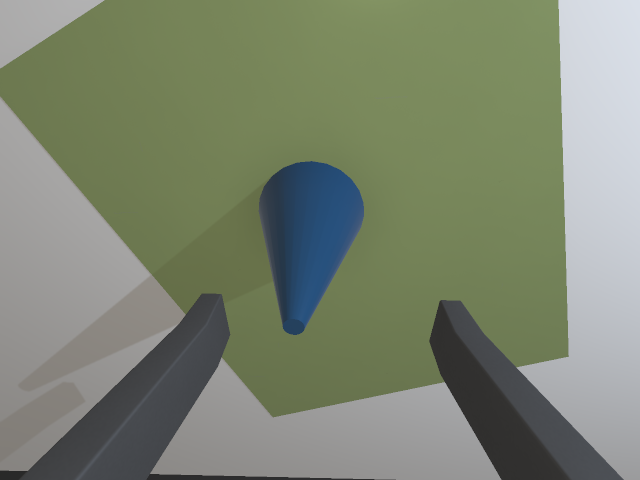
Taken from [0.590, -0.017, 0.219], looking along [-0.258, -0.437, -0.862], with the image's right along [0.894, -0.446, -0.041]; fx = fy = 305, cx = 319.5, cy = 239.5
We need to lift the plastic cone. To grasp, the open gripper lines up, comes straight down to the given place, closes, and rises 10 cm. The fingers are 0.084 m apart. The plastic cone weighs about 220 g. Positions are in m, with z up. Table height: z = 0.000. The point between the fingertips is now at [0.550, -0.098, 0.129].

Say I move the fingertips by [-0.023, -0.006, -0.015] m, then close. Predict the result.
It's held firmly, and lifts cleanly.

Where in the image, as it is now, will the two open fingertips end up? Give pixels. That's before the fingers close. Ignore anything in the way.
[204, 316] and [380, 322]

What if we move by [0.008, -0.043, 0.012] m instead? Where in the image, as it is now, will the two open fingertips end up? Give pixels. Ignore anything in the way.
[291, 397] and [490, 404]

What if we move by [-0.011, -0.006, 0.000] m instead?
[213, 333] and [411, 340]
